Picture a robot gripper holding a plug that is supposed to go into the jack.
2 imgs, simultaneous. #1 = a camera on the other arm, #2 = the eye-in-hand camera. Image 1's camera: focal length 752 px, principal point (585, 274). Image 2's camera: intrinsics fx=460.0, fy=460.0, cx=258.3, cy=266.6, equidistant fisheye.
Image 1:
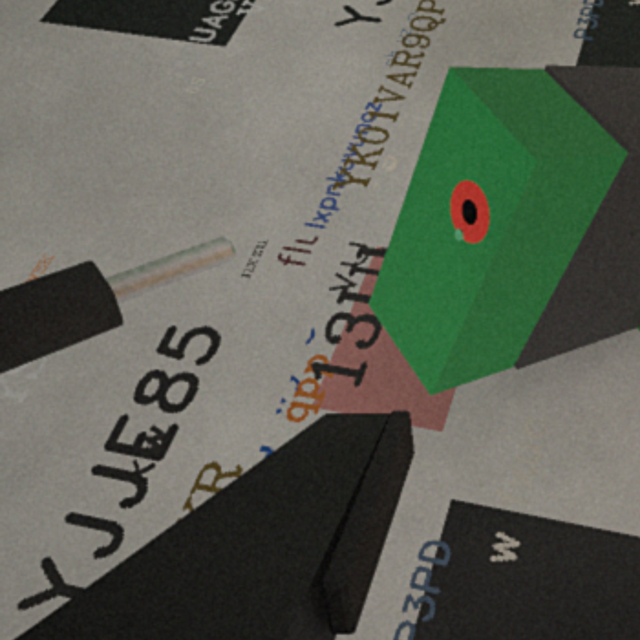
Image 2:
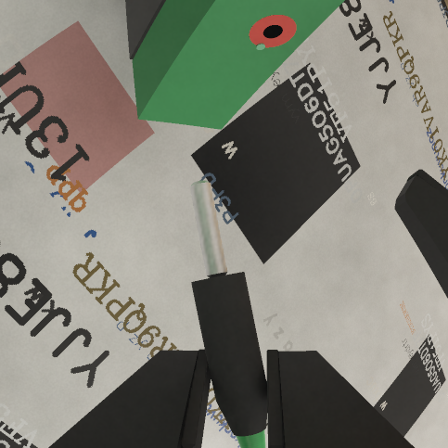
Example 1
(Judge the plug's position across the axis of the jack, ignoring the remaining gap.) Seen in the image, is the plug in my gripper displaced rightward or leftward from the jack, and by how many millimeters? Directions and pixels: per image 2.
Leftward, 21.1 mm
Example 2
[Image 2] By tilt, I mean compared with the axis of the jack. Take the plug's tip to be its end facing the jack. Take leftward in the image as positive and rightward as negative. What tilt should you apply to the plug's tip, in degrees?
1.6°
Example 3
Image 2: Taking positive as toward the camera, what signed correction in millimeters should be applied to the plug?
+2.5 mm
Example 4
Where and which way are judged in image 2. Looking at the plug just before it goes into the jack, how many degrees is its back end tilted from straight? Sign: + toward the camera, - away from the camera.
-12.7°
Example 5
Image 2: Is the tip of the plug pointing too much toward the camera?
Yes
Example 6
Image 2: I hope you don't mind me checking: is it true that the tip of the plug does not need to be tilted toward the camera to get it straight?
Yes
